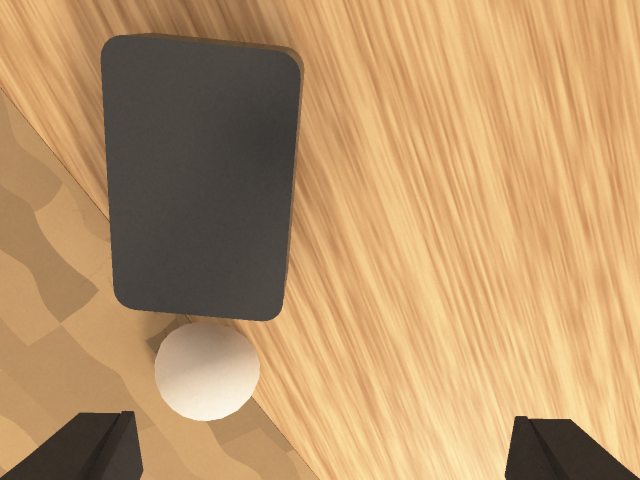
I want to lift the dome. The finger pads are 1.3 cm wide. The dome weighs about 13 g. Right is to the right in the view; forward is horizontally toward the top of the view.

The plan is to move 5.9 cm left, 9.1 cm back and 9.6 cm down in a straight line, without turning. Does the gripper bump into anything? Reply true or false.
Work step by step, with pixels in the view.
Path of the gripper's tip: [323, 442] to [177, 445]
Height above the table: 11.8 cm to 2.2 cm
Nothing is in the way.
Answer: false
